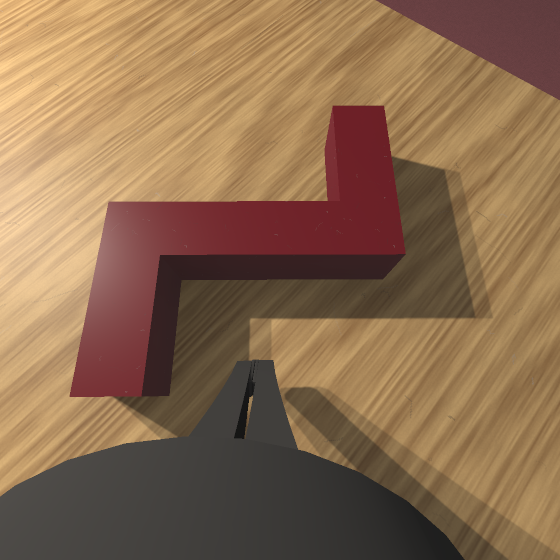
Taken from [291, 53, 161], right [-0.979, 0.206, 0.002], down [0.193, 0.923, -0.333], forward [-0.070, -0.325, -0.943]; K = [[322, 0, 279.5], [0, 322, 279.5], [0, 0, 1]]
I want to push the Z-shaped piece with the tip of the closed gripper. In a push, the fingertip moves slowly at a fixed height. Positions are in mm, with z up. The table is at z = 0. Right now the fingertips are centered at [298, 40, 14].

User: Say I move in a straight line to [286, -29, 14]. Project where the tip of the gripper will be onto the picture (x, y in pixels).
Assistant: [255, 225]

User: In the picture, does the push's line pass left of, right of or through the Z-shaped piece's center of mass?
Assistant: Through it

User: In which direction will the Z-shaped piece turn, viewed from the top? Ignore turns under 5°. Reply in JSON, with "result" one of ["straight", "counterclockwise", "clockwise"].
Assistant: {"result": "straight"}
